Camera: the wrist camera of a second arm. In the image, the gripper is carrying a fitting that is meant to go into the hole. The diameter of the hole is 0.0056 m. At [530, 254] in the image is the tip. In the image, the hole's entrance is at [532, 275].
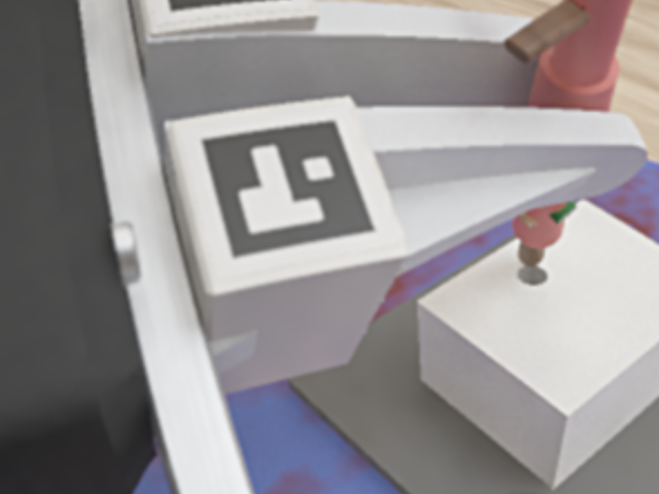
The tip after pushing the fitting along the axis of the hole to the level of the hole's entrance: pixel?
[529, 264]
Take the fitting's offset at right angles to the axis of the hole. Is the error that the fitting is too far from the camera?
Yes
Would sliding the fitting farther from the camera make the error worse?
Yes
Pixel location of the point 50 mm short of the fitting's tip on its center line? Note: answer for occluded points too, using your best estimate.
[573, 91]
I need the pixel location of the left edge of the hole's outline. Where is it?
[516, 273]
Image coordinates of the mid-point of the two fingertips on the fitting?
[607, 110]
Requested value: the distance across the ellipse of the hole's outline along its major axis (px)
32 px
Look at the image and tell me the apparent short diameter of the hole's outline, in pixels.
21 px
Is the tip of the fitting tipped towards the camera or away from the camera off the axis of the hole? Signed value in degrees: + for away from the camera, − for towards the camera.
26
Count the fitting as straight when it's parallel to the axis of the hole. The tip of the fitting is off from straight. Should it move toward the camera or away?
toward
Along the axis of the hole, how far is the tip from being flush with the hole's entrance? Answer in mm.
2 mm
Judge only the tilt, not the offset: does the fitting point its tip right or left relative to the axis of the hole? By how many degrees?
left, 4°
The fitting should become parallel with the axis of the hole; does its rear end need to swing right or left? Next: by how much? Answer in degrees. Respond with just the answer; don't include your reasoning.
left, 4°
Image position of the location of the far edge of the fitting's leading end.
[532, 242]
